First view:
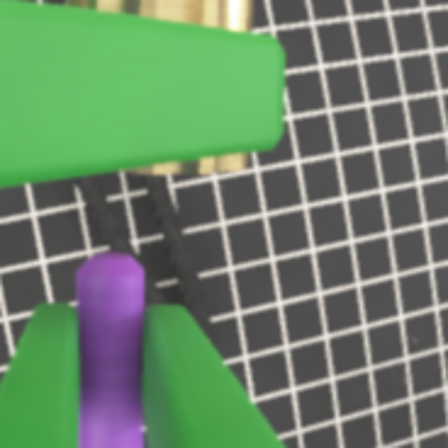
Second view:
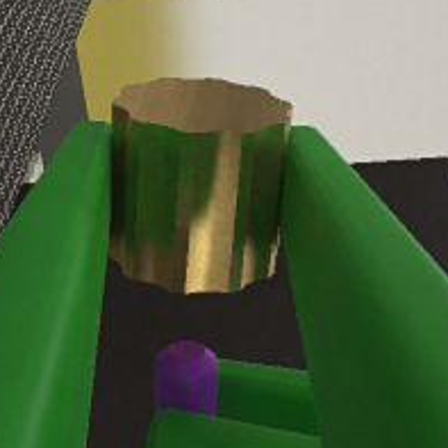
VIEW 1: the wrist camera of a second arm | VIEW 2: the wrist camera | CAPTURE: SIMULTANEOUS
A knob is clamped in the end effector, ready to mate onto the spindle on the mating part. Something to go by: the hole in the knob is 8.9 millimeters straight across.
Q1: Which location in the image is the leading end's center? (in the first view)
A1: [157, 161]
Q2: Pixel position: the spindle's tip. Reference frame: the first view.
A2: [110, 256]
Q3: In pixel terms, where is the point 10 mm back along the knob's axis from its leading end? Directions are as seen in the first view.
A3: [158, 84]
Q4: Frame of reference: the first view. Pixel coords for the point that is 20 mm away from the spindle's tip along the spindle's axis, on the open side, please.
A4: [110, 100]
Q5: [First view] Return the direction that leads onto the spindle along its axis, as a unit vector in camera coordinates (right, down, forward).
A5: [0.01, 0.98, 0.21]
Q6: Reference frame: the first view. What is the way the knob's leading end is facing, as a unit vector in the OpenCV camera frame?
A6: [-0.01, 0.96, 0.26]
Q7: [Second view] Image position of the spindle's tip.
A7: [187, 350]
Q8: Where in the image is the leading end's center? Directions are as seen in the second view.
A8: [192, 252]
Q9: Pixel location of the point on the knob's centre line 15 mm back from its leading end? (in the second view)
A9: [200, 150]
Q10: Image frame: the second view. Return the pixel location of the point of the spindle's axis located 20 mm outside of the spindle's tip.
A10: [189, 218]
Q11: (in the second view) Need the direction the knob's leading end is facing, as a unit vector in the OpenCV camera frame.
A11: [-0.04, 0.94, 0.34]
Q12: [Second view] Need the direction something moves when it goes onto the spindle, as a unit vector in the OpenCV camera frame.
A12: [0.01, 0.94, 0.34]
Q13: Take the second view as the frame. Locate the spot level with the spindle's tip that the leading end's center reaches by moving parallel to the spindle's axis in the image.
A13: [191, 327]
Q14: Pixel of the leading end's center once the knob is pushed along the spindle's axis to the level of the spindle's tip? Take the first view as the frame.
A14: [156, 254]
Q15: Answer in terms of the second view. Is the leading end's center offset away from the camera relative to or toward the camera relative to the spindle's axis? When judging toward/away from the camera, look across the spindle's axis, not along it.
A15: Away
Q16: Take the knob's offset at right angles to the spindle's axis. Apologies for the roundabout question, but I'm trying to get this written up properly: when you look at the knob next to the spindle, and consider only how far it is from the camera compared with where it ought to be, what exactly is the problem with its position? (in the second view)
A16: It's too far from the camera
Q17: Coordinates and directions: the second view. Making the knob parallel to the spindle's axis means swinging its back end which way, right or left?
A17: Left
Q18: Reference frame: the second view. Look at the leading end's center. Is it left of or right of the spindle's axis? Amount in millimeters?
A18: 0.5 mm right
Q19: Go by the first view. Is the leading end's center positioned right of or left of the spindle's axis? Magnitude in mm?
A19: 5.9 mm right
